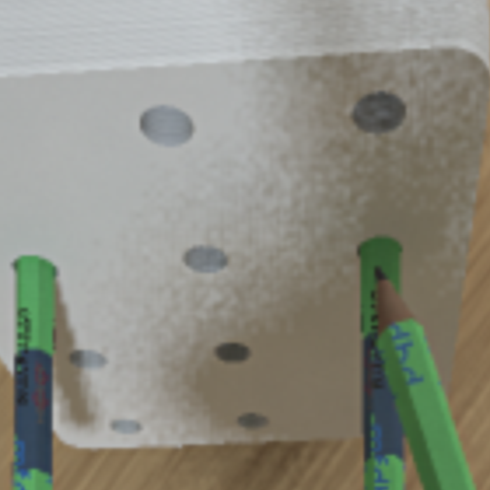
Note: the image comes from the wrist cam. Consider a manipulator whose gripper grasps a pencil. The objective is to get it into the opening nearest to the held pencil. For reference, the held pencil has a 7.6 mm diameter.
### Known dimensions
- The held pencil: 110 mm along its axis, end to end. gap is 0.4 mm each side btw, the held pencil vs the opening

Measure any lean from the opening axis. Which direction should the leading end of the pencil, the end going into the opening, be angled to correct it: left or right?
right

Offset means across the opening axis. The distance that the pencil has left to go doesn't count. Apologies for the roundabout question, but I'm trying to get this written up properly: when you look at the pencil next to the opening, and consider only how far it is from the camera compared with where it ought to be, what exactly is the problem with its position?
It's too far from the camera

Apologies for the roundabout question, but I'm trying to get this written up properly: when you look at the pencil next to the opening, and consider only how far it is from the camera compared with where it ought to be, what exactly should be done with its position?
Move it closer to the camera

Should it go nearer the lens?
Yes
